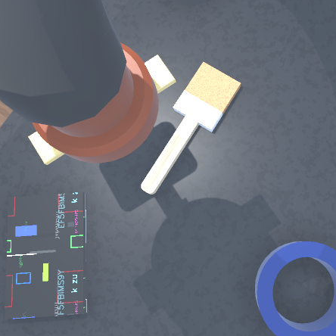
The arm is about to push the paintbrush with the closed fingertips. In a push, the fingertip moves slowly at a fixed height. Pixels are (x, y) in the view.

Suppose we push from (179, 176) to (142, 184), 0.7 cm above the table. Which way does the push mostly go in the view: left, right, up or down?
left

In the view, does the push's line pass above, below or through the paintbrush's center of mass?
Below it

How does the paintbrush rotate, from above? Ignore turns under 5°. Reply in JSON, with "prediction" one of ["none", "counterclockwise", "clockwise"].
{"prediction": "clockwise"}
